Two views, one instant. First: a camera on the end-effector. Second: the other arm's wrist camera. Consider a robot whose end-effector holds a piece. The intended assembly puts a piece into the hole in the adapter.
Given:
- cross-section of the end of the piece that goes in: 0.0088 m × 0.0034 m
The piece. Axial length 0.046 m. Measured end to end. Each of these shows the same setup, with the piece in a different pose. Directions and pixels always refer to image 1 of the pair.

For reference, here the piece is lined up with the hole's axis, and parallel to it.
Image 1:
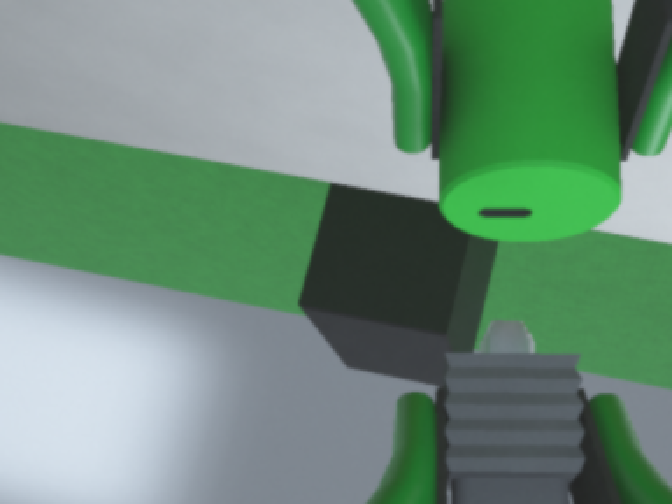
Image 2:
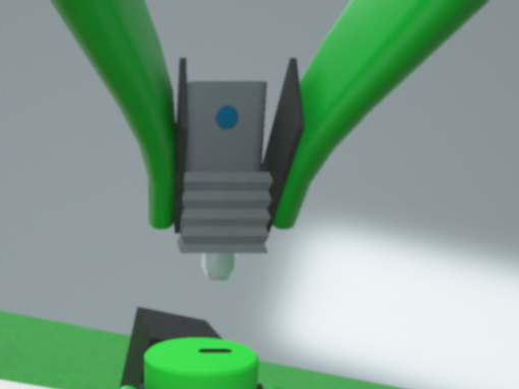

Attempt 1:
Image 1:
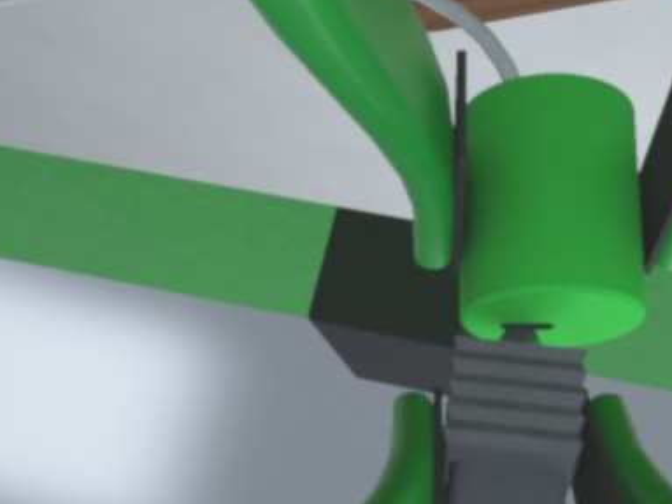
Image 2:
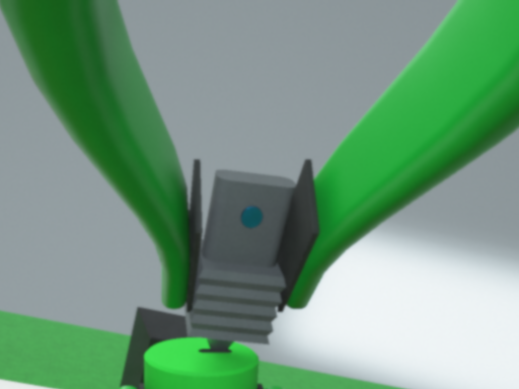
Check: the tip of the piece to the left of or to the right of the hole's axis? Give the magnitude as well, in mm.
1.1 mm left

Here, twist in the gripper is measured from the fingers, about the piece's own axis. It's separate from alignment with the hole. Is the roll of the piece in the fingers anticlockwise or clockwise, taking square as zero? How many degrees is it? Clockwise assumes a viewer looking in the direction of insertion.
1 deg anticlockwise

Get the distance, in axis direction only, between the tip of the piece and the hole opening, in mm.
0.6

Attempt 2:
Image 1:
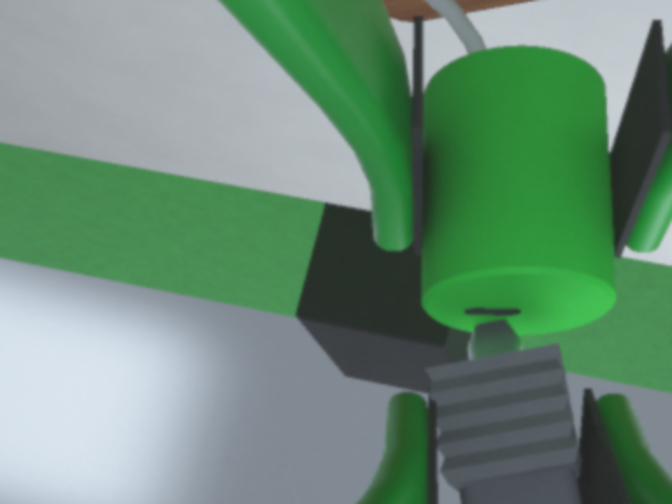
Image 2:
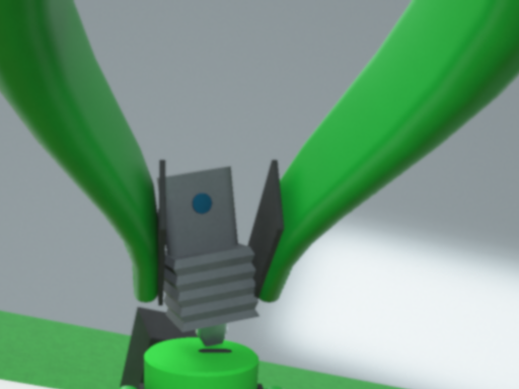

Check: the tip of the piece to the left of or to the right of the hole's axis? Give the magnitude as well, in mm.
0.3 mm left

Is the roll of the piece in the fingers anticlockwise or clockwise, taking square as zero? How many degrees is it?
11 deg anticlockwise

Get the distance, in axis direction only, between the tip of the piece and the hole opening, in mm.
0.5

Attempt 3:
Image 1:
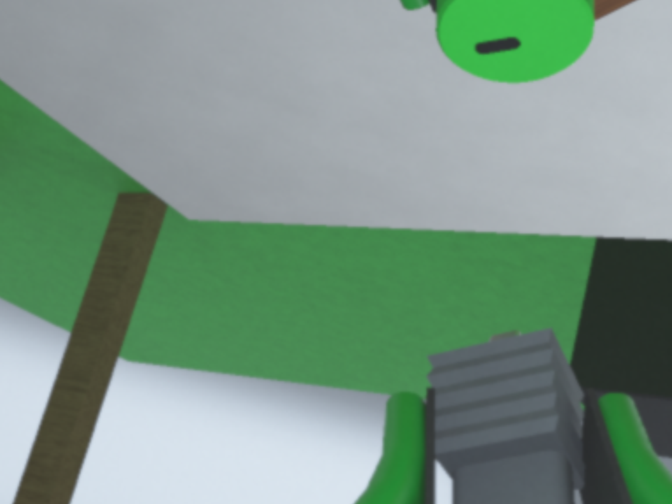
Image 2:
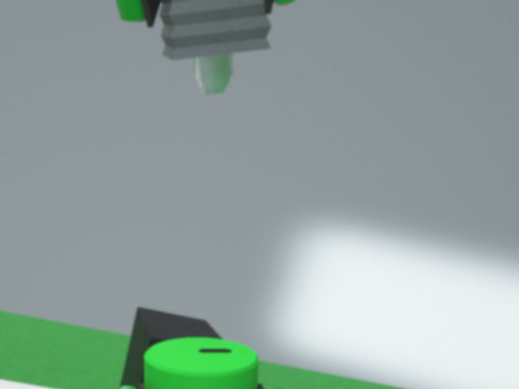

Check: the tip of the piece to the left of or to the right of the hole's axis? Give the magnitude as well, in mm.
2.4 mm right

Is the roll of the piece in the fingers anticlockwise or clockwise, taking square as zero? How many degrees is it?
22 deg anticlockwise

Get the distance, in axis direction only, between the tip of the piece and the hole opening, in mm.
62.9

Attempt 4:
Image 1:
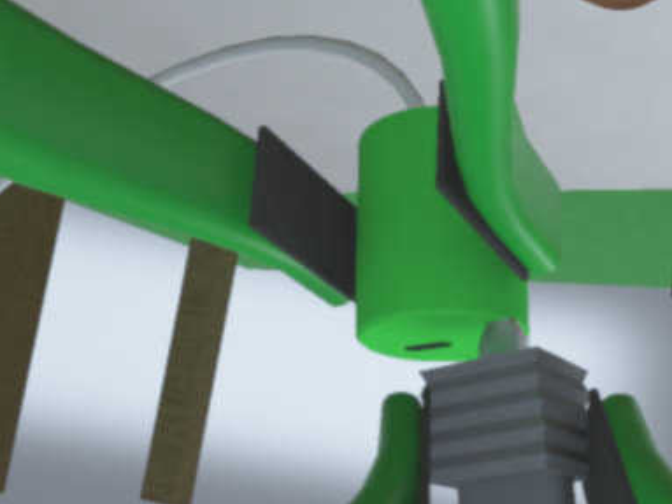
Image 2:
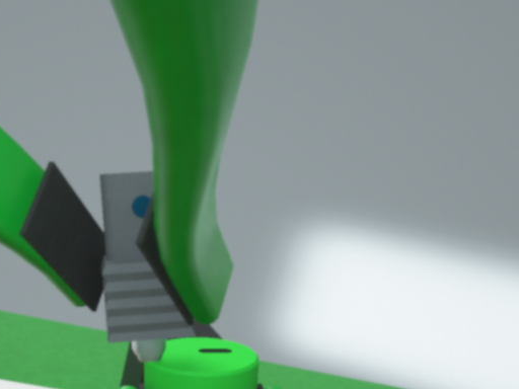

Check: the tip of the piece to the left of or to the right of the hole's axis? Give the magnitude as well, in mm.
12.5 mm right

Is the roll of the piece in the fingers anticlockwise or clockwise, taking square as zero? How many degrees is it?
31 deg anticlockwise

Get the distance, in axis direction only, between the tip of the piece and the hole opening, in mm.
0.3

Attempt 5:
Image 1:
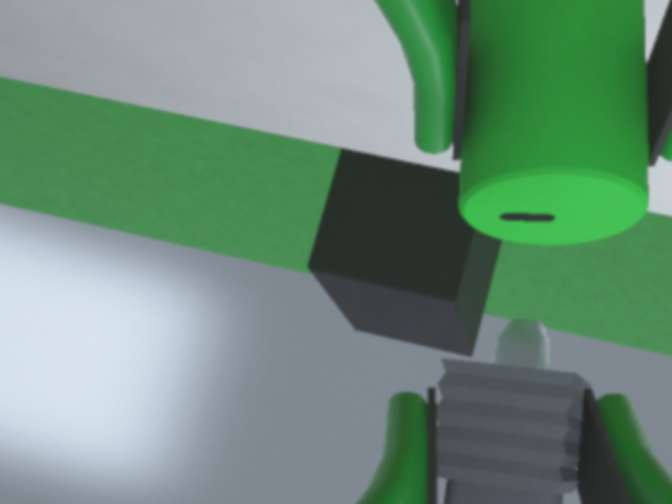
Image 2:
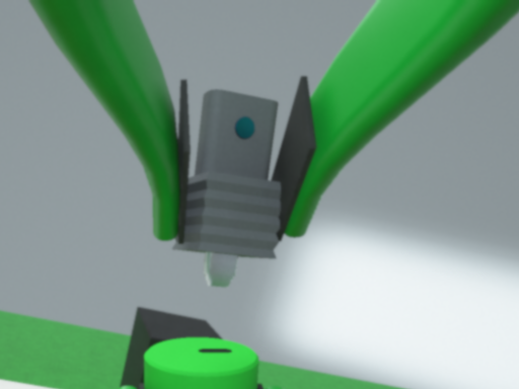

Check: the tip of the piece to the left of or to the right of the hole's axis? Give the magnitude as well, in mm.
0.0 mm

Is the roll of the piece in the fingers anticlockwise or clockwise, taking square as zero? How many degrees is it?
17 deg anticlockwise

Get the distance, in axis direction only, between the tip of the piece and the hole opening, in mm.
17.6
